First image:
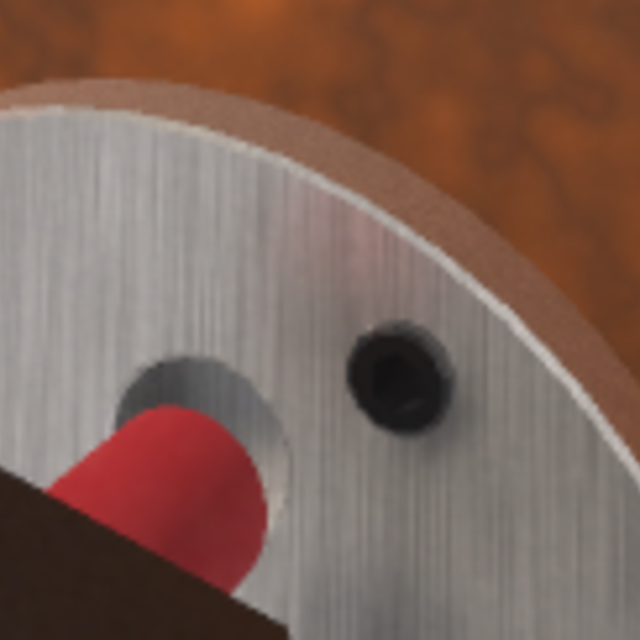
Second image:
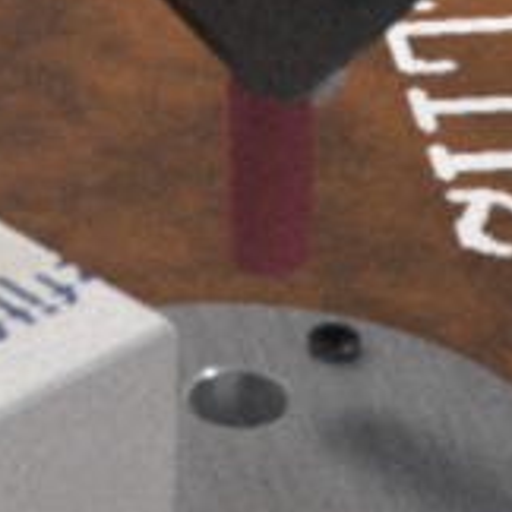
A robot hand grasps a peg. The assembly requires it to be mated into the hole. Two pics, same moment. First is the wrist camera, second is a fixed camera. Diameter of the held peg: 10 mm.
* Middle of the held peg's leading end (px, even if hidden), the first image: (185, 498)
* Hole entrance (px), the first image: (196, 456)
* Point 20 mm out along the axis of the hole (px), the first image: (94, 577)
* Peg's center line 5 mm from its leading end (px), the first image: (157, 525)
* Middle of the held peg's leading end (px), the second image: (268, 257)
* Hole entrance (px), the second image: (238, 396)
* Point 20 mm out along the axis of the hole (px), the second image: (242, 250)
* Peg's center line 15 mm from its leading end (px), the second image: (269, 141)
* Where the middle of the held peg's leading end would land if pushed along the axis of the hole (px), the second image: (264, 375)
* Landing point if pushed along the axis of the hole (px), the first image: (259, 408)

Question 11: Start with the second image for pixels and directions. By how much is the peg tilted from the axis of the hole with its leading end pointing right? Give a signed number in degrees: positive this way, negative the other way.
1

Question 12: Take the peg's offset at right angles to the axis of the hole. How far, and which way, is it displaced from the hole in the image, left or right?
3 mm right

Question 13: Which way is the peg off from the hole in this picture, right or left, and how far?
Right, 3 mm

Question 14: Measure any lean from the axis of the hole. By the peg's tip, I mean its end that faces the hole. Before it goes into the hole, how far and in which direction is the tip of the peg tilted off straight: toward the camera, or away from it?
3° toward the camera

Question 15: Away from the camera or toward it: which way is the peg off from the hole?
away

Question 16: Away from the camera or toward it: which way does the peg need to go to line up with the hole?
toward

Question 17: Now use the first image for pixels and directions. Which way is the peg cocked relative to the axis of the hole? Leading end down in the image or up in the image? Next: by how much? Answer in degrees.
Down, 3°

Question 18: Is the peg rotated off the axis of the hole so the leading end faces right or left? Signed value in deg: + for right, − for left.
1
